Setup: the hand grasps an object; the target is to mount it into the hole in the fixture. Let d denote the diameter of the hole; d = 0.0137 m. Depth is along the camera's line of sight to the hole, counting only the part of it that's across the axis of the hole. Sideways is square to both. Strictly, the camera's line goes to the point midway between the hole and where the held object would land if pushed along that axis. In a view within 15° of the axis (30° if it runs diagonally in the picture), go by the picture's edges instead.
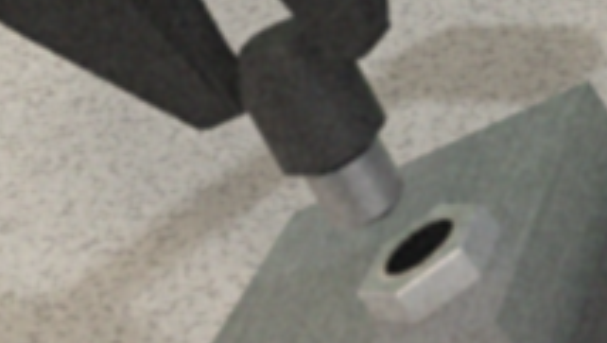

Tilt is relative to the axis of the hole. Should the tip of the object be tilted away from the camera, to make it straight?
No
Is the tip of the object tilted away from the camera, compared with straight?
Yes
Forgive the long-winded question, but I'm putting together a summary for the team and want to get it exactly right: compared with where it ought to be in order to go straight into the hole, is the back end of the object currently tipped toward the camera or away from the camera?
Toward
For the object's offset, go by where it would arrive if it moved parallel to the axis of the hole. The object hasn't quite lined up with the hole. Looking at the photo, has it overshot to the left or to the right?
It has overshot to the left.
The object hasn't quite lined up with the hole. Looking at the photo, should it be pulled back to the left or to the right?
It should be pulled back to the right.
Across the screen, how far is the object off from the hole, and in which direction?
2.4 mm to the left
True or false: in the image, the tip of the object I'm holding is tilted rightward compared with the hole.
False
